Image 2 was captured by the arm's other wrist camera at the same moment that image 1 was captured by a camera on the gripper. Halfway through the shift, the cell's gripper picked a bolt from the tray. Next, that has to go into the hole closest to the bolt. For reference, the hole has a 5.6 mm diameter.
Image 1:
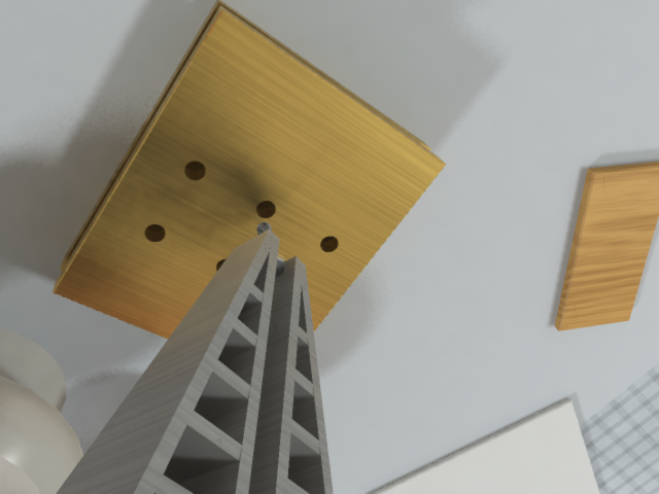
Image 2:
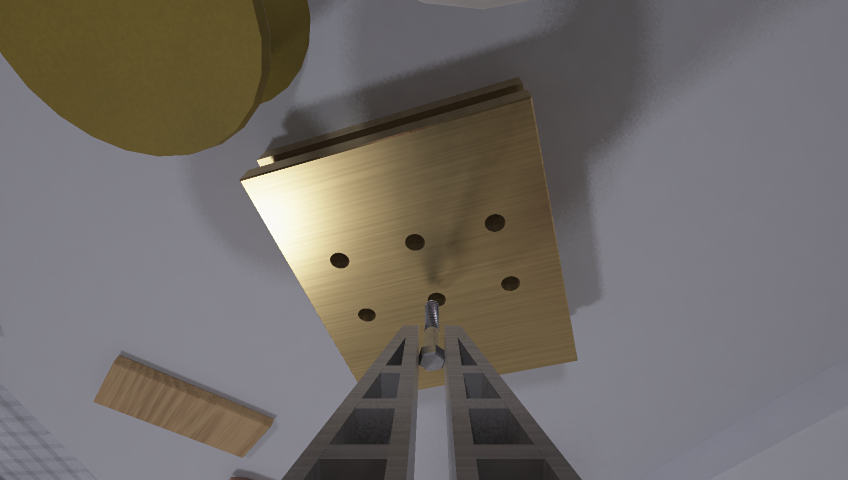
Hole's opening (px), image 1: (266, 209)
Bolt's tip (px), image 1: (263, 227)
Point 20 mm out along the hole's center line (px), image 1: (275, 243)
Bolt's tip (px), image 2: (431, 305)
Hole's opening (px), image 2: (436, 299)
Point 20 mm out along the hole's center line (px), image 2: (436, 350)
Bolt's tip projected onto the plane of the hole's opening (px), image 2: (432, 292)
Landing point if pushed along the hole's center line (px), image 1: (261, 218)

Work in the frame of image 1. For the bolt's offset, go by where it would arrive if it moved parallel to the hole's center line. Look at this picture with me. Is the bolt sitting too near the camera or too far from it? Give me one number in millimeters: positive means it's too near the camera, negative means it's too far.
-2.5 mm

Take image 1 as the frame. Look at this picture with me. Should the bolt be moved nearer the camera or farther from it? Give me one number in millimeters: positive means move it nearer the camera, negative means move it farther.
+2.5 mm

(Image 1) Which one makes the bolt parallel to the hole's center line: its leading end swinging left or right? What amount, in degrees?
1 degree left
